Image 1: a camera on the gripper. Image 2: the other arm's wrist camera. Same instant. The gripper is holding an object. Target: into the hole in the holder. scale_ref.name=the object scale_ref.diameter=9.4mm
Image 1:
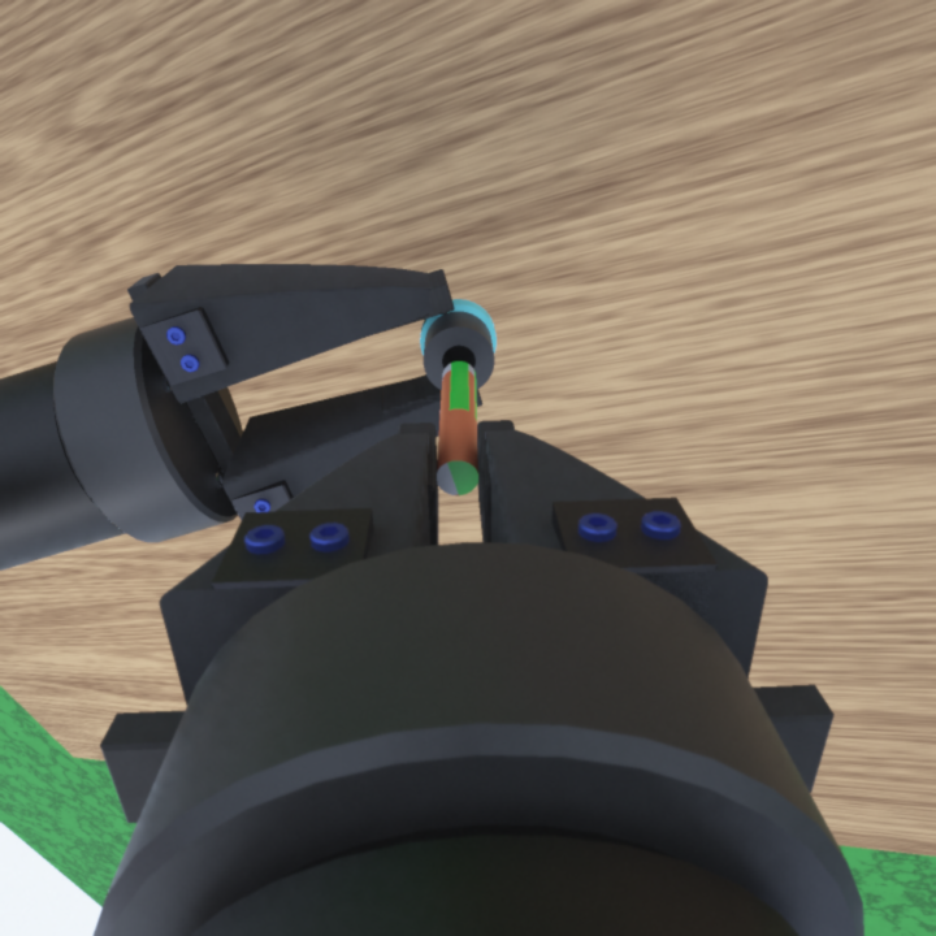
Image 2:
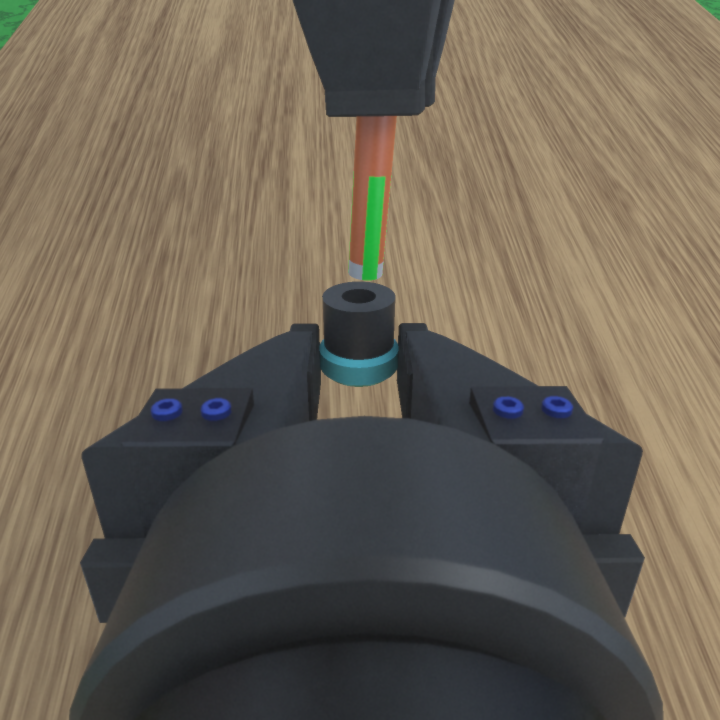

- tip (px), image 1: (459, 376)
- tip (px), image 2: (365, 273)
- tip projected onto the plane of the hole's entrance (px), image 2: (365, 296)
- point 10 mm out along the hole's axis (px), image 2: (358, 262)
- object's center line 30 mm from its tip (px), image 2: (373, 159)

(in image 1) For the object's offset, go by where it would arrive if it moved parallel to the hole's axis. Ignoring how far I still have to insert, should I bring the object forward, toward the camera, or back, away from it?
I should bring it forward.

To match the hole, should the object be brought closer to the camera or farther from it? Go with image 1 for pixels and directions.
Closer
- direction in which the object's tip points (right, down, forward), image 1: [0.00, -0.55, 0.83]
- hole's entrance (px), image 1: (458, 361)
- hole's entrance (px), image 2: (358, 295)
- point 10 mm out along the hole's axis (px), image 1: (459, 374)

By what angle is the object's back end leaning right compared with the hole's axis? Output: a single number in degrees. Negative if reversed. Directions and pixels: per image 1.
-1
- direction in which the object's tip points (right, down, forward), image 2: [-0.06, 0.83, 0.55]

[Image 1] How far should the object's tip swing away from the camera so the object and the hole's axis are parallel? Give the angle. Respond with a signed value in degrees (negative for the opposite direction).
4

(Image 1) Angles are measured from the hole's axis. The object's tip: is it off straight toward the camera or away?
Toward, by 4°.
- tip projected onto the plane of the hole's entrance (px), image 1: (459, 367)
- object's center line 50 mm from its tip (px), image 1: (457, 476)
